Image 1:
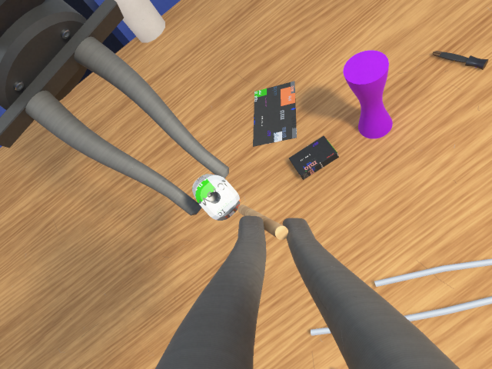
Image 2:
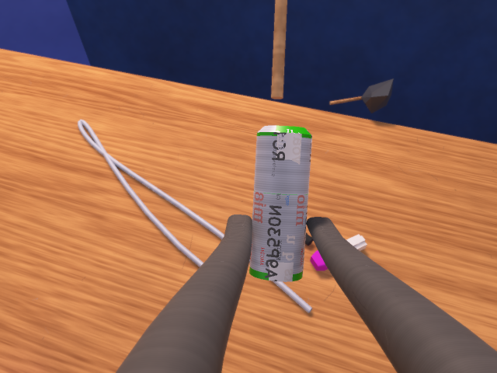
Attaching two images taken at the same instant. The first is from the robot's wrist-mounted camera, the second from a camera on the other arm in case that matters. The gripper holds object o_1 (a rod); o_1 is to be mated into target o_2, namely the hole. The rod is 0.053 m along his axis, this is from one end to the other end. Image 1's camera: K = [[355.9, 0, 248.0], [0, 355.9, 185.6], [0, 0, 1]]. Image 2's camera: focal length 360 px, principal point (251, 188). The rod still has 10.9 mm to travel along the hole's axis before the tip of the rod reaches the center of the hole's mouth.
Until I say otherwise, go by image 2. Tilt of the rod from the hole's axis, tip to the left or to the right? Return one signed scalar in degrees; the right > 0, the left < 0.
1
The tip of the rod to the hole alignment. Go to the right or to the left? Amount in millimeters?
4 mm right
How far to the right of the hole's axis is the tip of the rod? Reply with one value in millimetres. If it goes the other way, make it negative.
-4
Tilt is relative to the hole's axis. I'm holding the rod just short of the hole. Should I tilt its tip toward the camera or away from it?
Away from the camera.
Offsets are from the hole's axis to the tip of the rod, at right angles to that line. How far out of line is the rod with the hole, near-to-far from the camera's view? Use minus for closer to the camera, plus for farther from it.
+11 mm
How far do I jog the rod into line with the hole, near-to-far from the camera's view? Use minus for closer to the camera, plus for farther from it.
-11 mm
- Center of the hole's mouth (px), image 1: (214, 197)
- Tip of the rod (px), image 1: (242, 209)
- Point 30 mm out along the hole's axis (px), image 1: (222, 204)
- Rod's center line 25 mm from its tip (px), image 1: (256, 217)
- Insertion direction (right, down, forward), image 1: [-0.19, -0.05, 0.98]
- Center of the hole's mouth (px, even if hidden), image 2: (288, 128)
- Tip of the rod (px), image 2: (277, 97)
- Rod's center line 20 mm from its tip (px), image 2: (279, 37)
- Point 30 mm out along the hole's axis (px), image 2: (294, 28)
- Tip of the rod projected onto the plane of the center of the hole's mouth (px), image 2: (275, 130)
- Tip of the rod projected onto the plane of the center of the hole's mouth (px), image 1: (238, 206)
